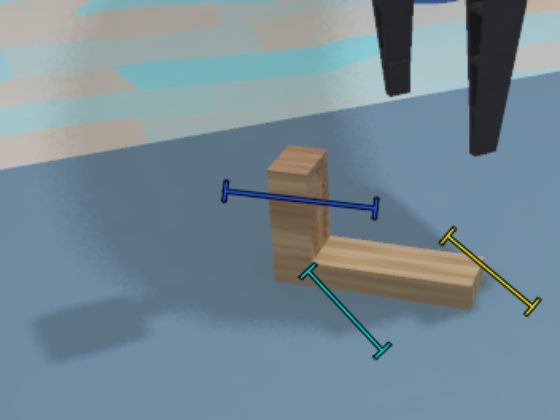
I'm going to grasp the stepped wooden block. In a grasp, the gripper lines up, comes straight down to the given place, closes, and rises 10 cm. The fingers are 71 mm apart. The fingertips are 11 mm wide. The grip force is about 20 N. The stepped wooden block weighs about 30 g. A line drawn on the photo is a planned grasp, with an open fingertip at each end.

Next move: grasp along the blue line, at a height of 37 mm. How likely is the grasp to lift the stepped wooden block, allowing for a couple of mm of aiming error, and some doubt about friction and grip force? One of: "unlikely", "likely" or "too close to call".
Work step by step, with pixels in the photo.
Open fingertips: [225, 191] and [375, 208]
Way in: clear.
The fingers overlap it by 20 mm from their tips.
Width at the pads: 18 mm
Once gripped, the pads press on it head-on.
Weight: about 30 g
Center of mass: [345, 241], 21 mm horizontally from the middle of where it's gripped
The pads can hold that.
Answer: likely
